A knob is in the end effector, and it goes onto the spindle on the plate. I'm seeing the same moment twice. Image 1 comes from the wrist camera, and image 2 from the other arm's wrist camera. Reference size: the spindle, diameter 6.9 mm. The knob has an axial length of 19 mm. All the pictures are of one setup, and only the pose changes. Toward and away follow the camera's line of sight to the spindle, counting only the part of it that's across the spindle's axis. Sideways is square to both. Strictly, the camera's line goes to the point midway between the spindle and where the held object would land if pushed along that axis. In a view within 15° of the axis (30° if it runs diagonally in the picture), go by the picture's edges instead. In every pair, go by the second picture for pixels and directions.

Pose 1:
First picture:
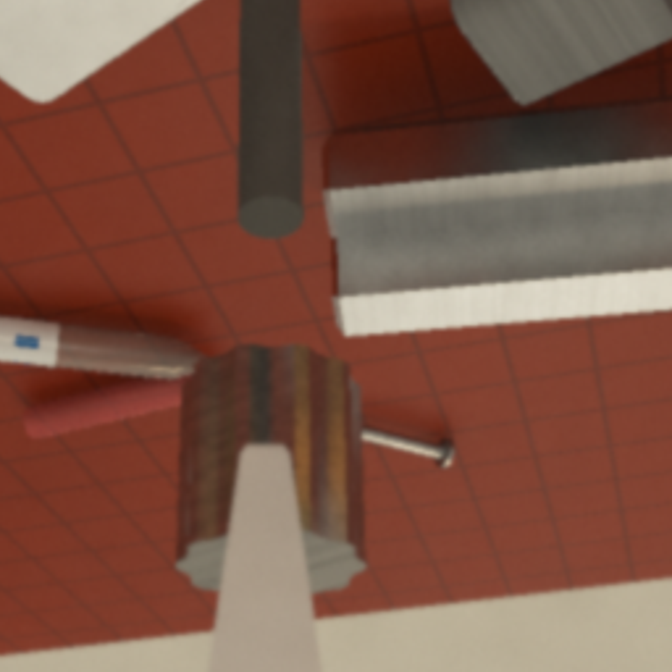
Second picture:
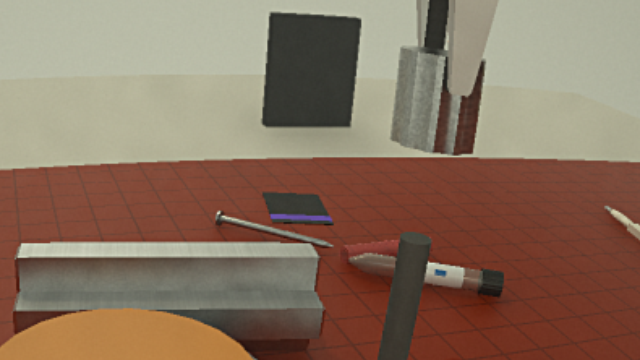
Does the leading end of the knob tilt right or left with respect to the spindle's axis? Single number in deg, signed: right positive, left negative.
1
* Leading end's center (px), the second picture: (431, 143)

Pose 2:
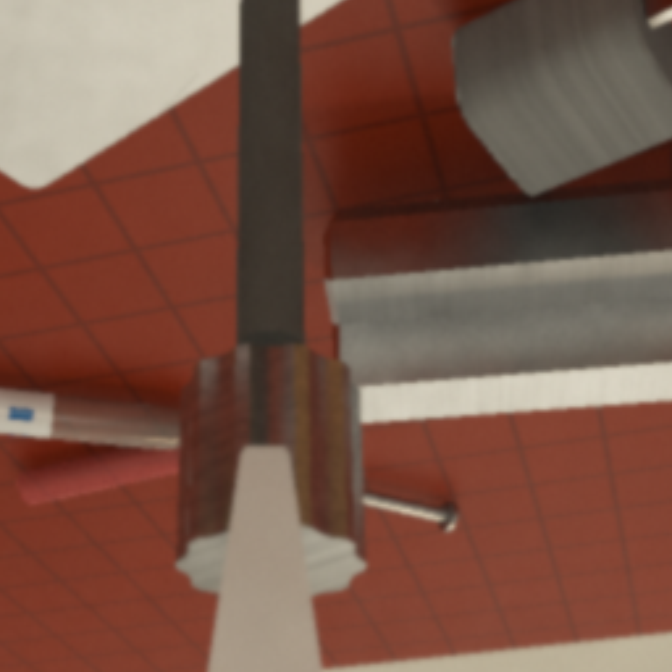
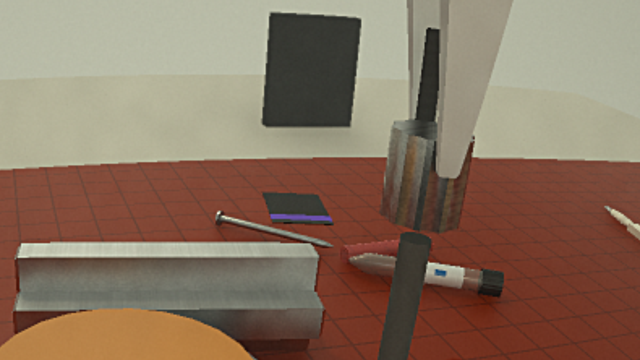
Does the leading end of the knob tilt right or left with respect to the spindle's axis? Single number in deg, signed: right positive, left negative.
0
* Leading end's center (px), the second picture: (419, 216)

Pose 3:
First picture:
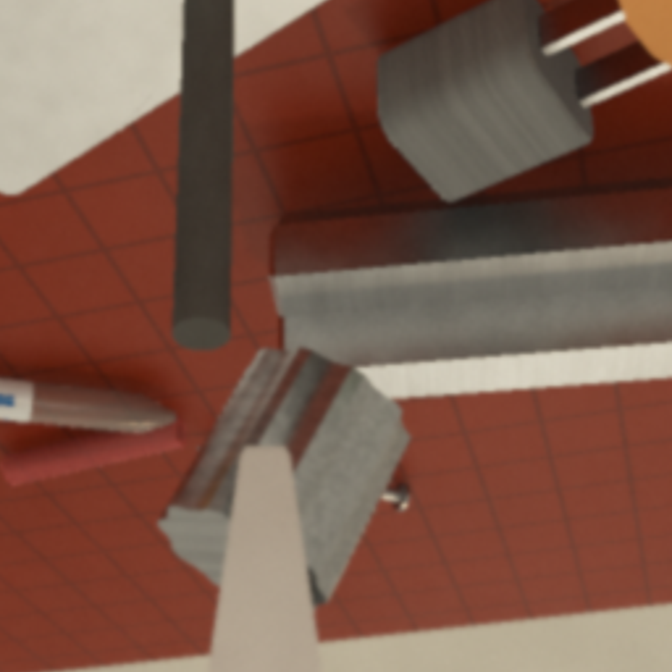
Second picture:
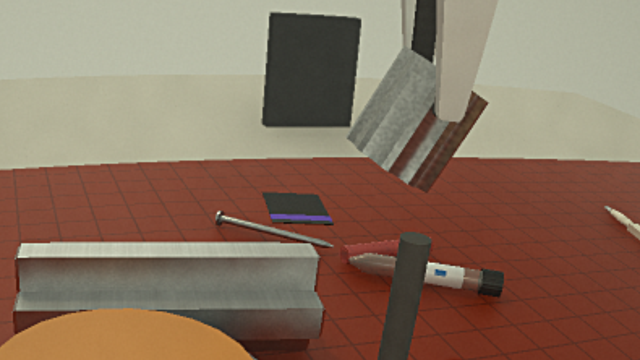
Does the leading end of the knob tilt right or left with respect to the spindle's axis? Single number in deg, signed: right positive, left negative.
-25
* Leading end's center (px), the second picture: (387, 162)

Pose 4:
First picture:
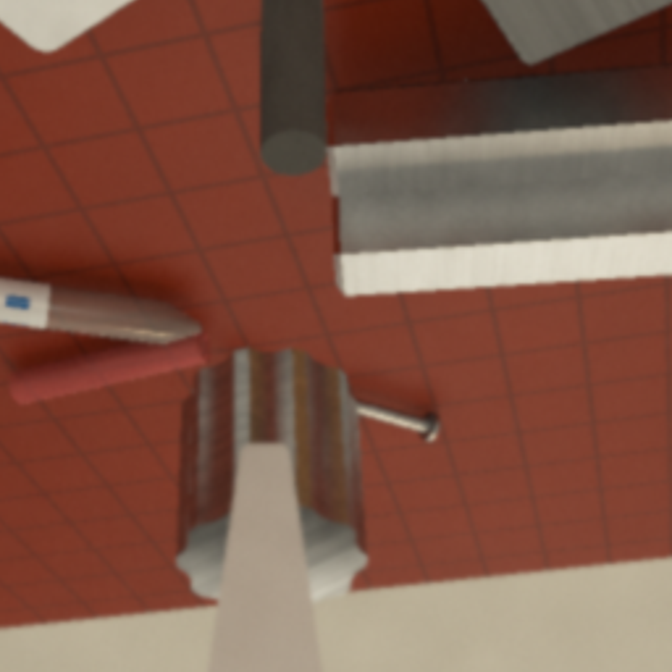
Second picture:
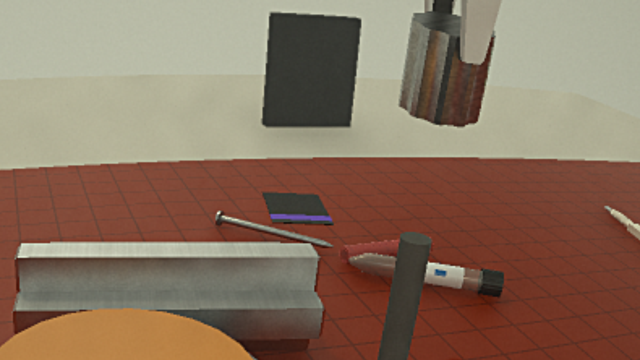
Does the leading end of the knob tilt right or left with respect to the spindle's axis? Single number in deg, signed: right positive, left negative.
-3
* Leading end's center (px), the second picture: (438, 109)

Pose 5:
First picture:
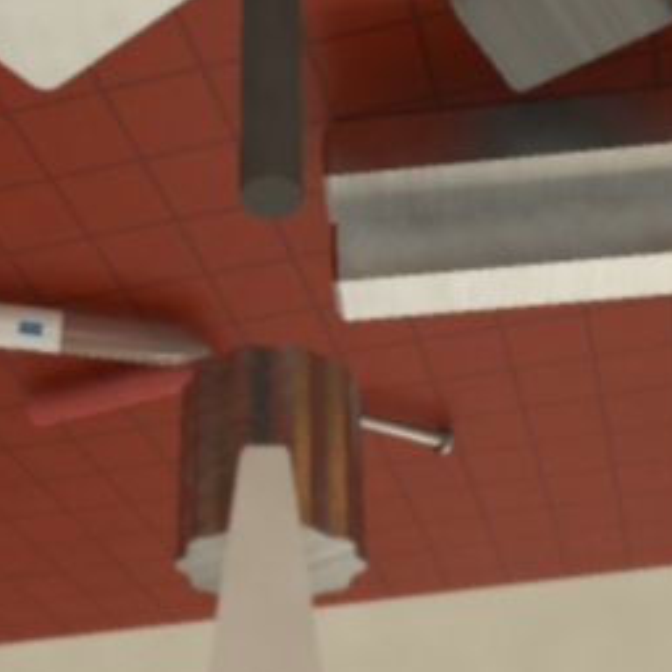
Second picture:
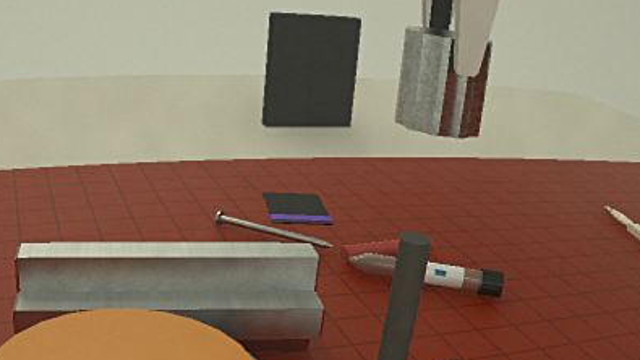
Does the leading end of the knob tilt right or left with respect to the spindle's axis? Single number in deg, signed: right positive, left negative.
0
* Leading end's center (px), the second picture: (436, 126)
